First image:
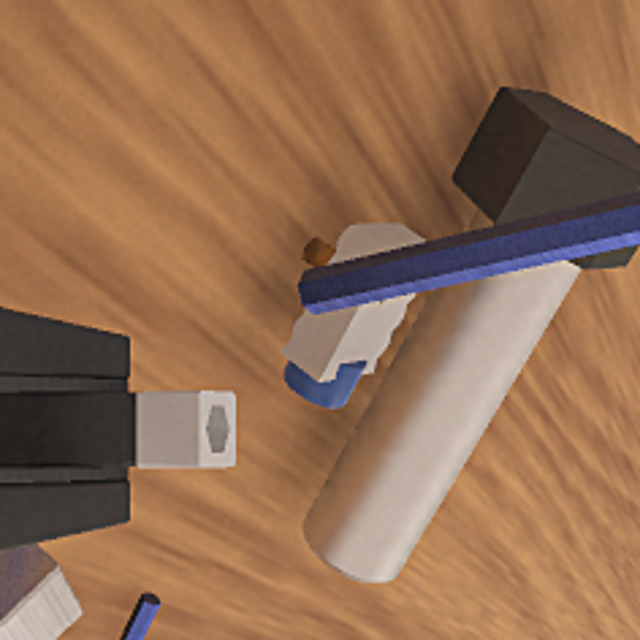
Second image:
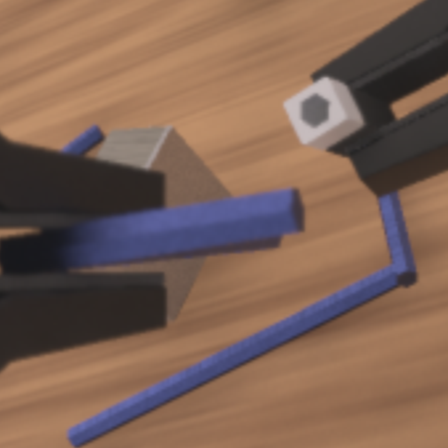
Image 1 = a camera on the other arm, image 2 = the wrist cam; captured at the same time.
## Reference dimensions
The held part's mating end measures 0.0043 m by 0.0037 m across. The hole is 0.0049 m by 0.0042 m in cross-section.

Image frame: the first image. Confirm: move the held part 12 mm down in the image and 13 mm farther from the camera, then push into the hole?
No. That move goes the wrong way. Tilt the held part's rear end 9° down in the image and 4° farther from the camera, pivoting on its tip. Twist it 20° counterclockwise, as seen from its rear end. Shift the held part 12 mm down in the image and 13 mm closer to the camera. Then push it straight in.
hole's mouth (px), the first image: (217, 429)
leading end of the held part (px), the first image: (306, 293)
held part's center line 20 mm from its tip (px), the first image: (506, 248)
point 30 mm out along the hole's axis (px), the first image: (553, 429)
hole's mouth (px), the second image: (314, 110)
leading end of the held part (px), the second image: (269, 235)
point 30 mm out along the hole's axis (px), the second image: (210, 72)
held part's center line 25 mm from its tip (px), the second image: (206, 240)
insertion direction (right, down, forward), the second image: [0.43, 0.07, 0.90]
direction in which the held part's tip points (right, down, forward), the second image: [0.29, -0.03, 0.96]
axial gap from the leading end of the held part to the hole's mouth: 4 mm
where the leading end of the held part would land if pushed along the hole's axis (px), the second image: (281, 237)
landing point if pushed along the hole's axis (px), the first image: (272, 294)

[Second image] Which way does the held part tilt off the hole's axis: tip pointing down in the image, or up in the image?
up

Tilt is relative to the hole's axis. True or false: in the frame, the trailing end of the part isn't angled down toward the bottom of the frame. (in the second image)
False
